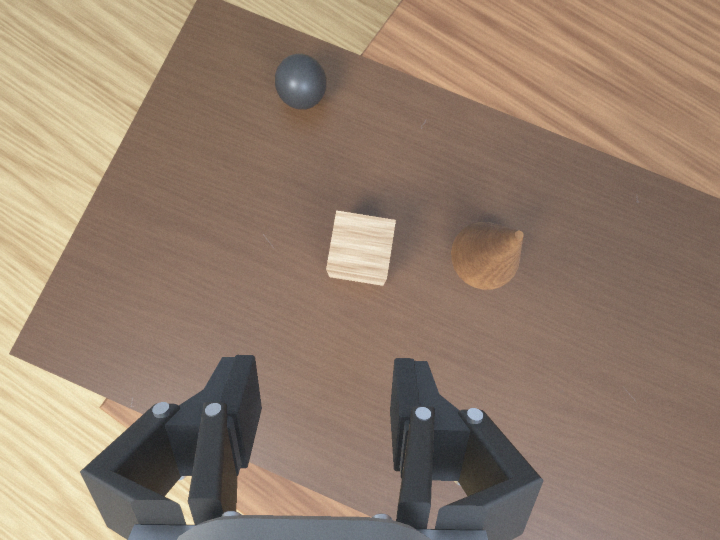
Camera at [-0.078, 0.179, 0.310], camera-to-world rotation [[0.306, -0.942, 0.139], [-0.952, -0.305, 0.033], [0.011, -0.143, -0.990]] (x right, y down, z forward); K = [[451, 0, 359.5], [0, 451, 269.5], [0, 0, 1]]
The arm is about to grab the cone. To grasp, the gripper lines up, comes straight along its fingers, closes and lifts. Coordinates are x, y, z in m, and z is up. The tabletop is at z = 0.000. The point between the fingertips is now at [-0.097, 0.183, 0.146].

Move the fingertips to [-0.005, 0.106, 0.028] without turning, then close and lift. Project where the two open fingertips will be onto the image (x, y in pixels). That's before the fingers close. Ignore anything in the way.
[461, 260] and [535, 261]

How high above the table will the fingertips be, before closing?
0.028 m

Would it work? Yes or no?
Yes
